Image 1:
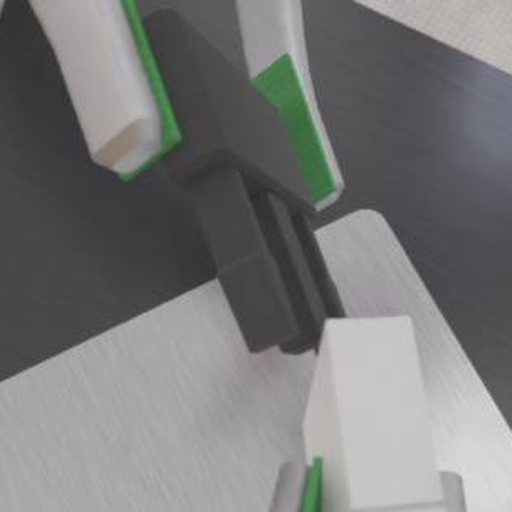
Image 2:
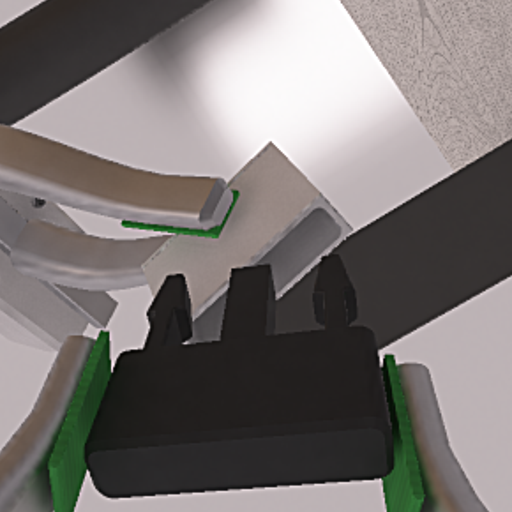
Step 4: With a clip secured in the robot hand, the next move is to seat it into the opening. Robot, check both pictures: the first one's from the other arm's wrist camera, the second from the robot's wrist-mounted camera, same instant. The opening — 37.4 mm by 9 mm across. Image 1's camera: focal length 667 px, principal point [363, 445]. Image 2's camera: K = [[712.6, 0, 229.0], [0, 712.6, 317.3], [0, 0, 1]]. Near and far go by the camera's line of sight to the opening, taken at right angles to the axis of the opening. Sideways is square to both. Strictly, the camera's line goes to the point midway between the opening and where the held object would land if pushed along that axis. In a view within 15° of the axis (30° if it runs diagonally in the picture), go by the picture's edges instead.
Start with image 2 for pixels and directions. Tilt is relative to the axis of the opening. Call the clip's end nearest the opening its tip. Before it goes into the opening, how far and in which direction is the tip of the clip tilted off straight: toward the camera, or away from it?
13° away from the camera

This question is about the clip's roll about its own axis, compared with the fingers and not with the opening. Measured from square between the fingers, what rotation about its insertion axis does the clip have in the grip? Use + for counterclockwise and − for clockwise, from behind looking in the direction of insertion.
13°

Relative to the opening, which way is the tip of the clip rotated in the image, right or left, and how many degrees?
Right, 17 degrees

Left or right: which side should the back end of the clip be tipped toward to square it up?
Right

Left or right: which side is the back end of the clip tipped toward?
Left

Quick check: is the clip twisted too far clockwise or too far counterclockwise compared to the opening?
clockwise

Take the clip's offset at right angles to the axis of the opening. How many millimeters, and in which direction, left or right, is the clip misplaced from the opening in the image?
1.0 mm, left

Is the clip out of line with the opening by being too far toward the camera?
Yes

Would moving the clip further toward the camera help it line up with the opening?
No
